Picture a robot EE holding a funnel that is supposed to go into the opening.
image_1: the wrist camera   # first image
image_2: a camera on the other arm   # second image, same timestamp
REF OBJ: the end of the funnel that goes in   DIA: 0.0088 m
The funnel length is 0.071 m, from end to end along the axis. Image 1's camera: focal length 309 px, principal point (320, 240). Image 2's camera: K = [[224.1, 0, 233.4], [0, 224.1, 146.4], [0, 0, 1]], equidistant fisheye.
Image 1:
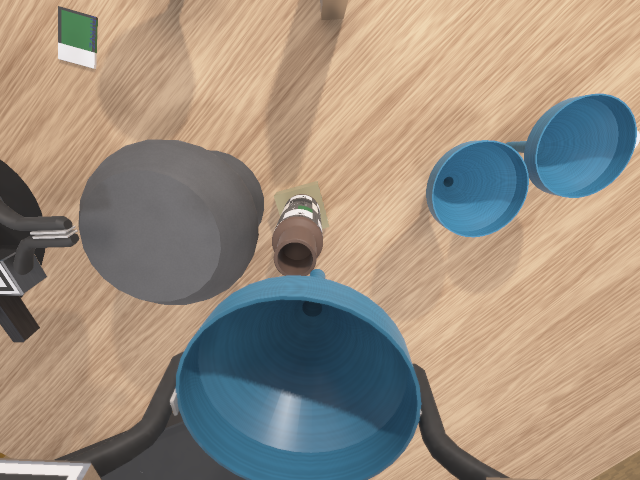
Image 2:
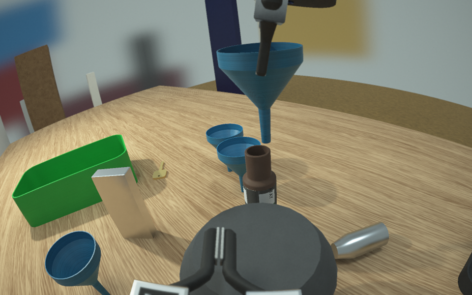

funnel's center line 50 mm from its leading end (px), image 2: (262, 77)
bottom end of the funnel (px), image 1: (317, 276)
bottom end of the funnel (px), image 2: (266, 141)
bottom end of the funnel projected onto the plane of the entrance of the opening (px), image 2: (266, 143)
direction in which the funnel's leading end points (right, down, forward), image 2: [0.12, 0.85, 0.52]

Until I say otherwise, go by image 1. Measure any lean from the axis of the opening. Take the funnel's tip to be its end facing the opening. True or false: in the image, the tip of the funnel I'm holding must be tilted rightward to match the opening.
False
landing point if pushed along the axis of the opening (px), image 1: (317, 274)
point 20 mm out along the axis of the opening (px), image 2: (255, 125)
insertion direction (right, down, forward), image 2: [0.11, 0.89, 0.44]
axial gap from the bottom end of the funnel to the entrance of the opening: 2.2 mm
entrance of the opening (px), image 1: (295, 259)

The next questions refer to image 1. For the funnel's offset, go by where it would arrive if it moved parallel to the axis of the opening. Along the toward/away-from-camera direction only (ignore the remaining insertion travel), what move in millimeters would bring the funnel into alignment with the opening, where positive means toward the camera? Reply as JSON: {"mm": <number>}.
{"mm": 6.7}
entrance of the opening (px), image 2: (257, 150)

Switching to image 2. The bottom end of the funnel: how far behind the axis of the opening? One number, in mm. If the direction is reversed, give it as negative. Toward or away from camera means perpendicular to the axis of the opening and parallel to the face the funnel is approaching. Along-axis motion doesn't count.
10.1
